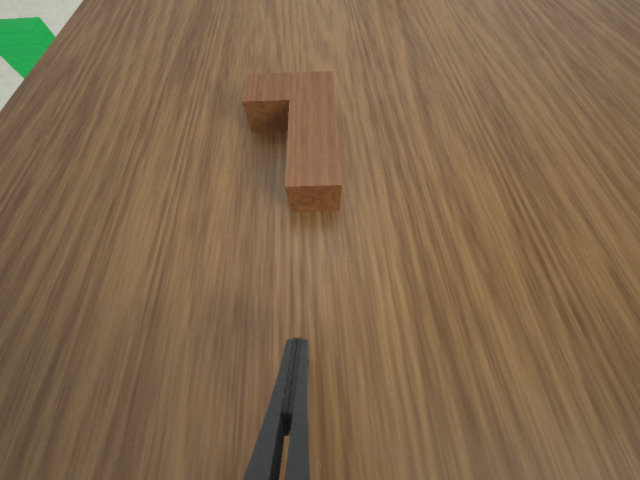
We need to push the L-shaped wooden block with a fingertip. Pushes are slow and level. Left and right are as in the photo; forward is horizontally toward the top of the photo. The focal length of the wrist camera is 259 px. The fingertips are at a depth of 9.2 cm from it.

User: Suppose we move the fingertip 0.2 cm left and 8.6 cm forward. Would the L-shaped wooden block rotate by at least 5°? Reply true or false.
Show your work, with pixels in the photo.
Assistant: The push goes from [298, 347] to [300, 165].
In the photo, it goes mostly up.
The center of mass is at [302, 128]. Projected to the push's height, it's at [301, 121].
The push's line passes through the center of mass.
Pushing up, through the center of mass, slides it with almost no turn.
Answer: false

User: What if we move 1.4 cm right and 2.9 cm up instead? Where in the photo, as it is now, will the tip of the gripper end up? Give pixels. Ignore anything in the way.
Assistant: [343, 338]

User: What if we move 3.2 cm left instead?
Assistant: [208, 348]
